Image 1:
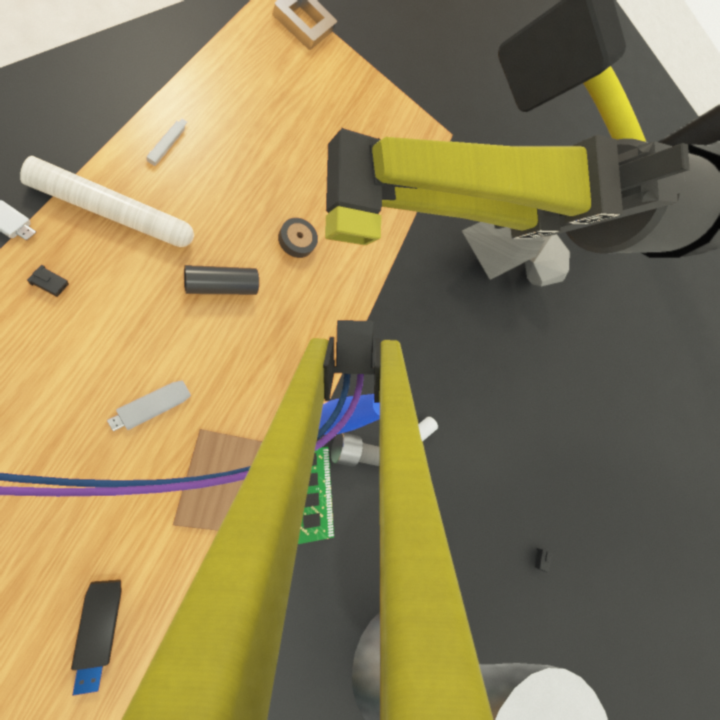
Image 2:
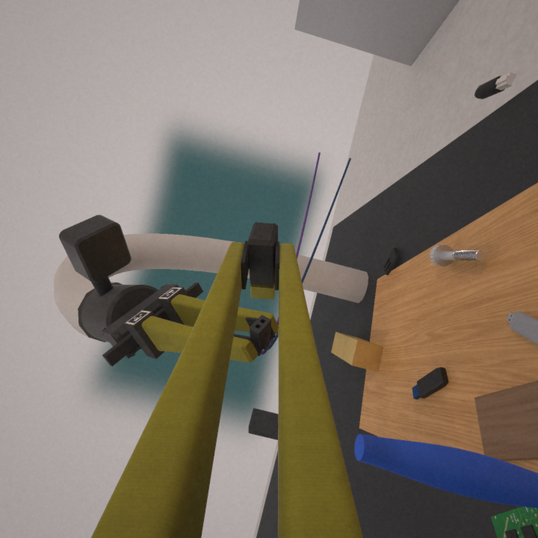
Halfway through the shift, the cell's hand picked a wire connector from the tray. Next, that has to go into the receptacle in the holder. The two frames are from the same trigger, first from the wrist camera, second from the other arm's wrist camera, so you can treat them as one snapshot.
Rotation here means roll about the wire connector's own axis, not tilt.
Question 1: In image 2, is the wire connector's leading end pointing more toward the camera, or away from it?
toward
